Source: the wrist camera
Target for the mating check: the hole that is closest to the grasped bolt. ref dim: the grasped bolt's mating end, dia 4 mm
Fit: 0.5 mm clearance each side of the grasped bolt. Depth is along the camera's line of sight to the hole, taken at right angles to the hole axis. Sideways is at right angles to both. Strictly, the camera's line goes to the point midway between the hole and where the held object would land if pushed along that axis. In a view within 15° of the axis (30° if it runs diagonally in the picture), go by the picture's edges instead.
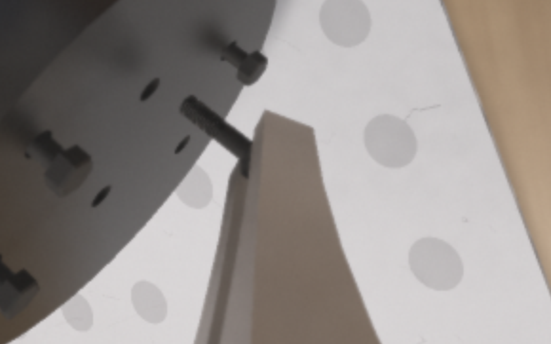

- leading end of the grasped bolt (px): (186, 103)
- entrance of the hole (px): (150, 89)
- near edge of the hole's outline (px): (146, 86)
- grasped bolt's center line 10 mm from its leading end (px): (227, 135)
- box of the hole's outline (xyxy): [140, 77, 159, 101]
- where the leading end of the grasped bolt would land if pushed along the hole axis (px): (161, 83)
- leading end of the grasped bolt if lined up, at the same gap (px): (175, 110)
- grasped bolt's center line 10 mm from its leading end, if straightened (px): (229, 137)
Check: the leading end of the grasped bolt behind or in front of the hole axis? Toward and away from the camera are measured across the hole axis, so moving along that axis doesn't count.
behind
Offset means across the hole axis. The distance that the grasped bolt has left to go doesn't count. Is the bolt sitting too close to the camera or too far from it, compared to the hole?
Too far
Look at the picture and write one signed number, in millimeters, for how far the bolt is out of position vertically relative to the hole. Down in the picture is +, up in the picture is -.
-2 mm
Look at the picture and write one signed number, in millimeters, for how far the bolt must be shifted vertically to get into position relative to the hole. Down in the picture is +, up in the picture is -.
+2 mm
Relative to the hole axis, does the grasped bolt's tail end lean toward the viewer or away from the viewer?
toward
